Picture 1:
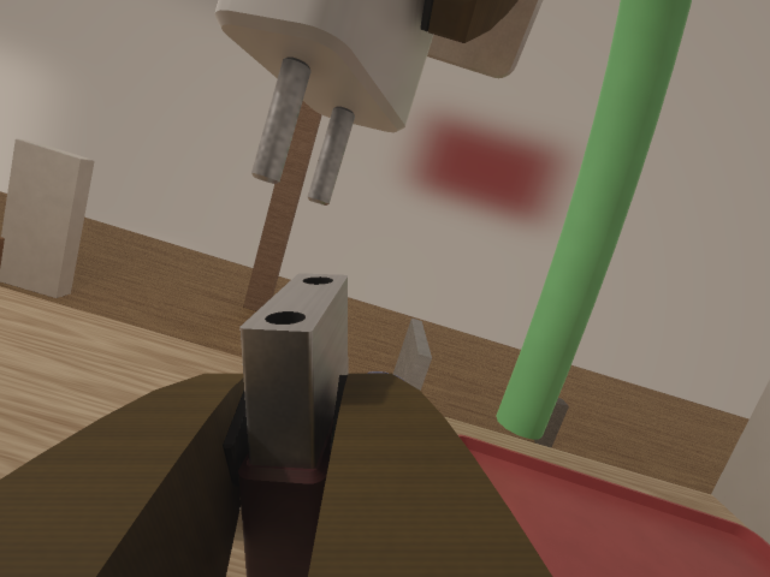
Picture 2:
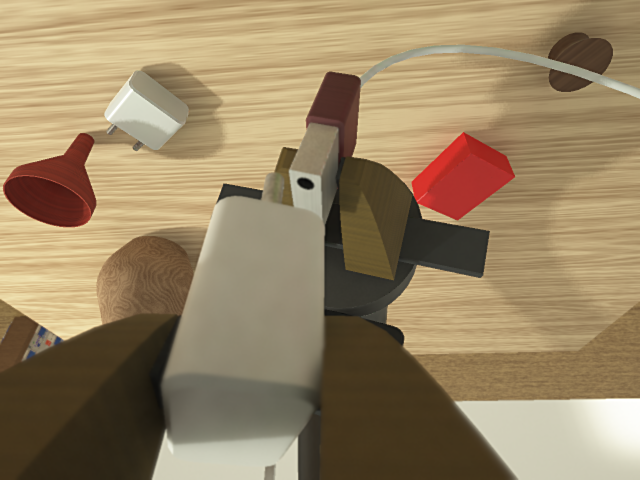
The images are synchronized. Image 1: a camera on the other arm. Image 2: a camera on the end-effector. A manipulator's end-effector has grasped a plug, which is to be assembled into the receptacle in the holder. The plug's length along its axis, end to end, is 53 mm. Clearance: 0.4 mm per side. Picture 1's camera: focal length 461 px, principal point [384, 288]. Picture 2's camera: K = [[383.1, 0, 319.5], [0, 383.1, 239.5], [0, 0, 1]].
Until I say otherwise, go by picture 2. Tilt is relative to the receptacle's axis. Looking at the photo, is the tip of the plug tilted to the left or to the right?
To the left.

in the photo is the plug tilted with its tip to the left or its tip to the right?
left

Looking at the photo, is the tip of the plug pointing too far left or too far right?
It's pointing too far left.

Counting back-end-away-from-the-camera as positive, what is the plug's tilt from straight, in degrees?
-15.9 degrees

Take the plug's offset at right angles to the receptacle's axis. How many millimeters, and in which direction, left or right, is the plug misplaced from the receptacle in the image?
9 mm, left

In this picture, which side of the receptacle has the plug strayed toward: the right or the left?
It has strayed toward the left.

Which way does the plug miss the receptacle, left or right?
left

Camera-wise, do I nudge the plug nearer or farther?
farther

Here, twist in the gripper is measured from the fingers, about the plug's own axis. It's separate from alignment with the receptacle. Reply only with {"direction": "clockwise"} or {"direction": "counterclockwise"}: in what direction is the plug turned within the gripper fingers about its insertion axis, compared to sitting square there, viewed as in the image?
{"direction": "clockwise"}

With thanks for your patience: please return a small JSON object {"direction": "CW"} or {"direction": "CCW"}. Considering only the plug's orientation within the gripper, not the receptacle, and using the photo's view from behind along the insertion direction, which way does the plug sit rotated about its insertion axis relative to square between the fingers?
{"direction": "CW"}

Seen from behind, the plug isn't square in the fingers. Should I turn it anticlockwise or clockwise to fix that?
anticlockwise

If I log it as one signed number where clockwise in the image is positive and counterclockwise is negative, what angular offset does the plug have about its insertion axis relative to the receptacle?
14.4°

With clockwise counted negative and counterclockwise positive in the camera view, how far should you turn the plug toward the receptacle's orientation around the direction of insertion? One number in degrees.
+14.4°
